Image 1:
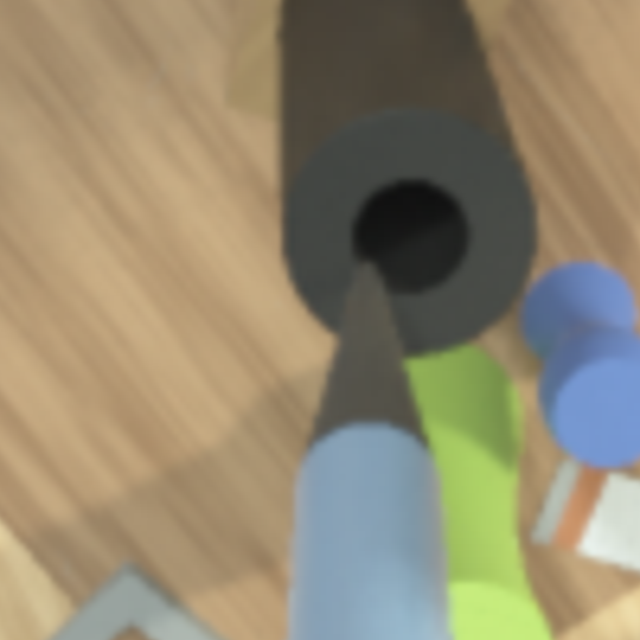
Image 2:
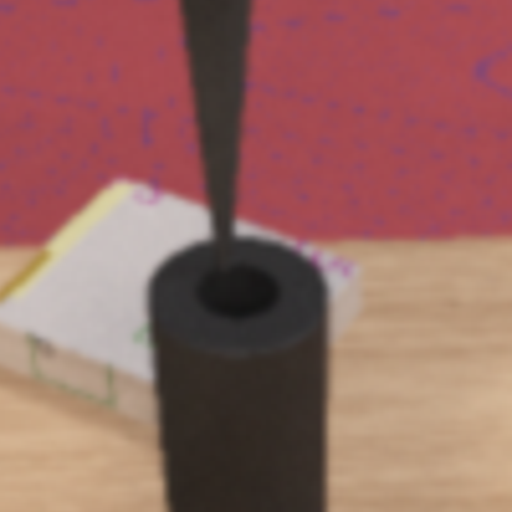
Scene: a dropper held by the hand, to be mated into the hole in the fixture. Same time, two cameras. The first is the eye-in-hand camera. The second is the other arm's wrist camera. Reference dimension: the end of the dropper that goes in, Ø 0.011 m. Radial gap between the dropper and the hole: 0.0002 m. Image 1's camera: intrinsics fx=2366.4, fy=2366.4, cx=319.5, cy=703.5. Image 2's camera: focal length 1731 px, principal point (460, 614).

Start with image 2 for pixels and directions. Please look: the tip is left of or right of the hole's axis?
left
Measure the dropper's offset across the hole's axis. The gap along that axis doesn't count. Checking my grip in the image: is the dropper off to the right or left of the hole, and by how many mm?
Left, 1.8 mm
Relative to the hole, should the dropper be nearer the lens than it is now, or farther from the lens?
Nearer
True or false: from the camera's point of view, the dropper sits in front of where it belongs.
False
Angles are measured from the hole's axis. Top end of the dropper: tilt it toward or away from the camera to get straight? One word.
toward
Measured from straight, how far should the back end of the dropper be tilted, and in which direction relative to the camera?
1.9°, toward the camera
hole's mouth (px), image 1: (410, 237)
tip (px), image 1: (367, 274)
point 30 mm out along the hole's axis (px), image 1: (429, 346)
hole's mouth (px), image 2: (238, 291)
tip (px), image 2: (223, 265)
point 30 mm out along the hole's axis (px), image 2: (230, 98)
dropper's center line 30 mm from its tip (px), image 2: (217, 68)
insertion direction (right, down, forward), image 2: [-0.07, 0.64, 0.77]
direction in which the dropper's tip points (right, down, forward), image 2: [-0.08, 0.66, 0.75]
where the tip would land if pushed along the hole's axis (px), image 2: (223, 266)
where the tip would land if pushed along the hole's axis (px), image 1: (367, 273)
